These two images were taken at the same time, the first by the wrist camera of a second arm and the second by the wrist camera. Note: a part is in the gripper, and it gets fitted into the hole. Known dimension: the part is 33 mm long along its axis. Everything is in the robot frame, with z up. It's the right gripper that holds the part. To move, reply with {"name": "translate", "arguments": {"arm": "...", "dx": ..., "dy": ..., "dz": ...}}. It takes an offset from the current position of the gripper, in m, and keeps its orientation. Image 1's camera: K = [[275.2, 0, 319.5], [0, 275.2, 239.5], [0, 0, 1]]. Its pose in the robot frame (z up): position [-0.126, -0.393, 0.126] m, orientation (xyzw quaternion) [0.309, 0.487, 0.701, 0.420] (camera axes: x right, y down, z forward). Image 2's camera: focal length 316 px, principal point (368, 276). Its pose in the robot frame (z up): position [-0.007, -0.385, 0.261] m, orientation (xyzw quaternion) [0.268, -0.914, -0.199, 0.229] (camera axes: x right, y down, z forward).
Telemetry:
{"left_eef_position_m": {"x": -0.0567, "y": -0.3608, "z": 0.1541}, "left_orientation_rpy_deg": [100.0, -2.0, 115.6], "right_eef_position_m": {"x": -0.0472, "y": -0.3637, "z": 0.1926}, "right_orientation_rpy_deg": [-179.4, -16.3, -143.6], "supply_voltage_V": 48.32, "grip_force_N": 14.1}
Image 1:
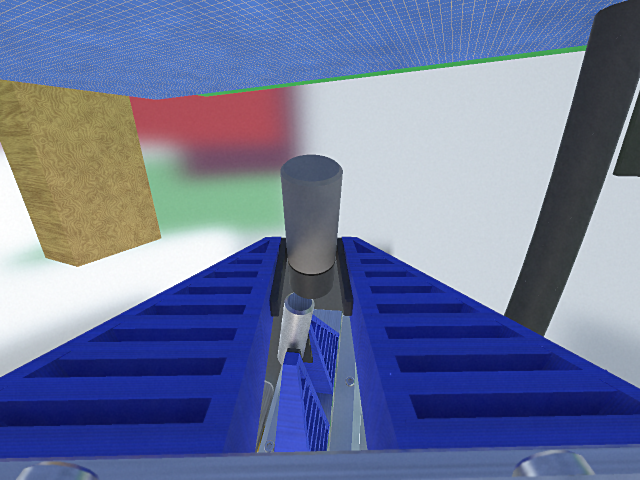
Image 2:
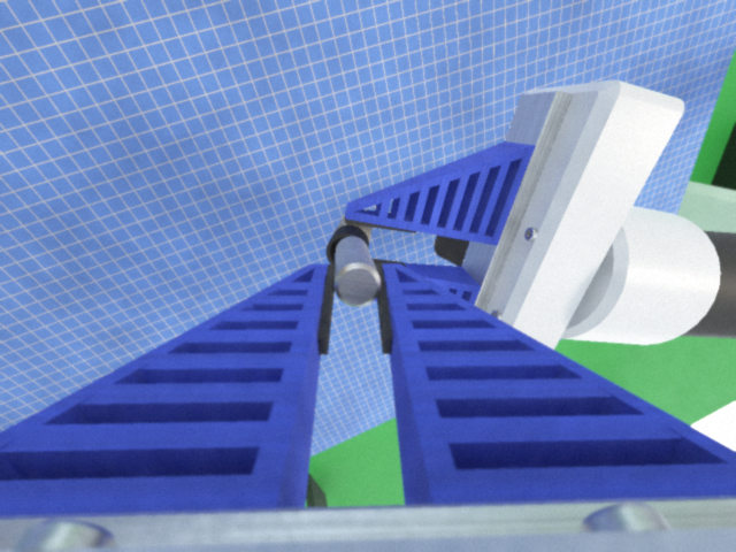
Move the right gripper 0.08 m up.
{"name": "translate", "arguments": {"arm": "right", "dx": 0.0000, "dy": 0.0000, "dz": 0.0800}}
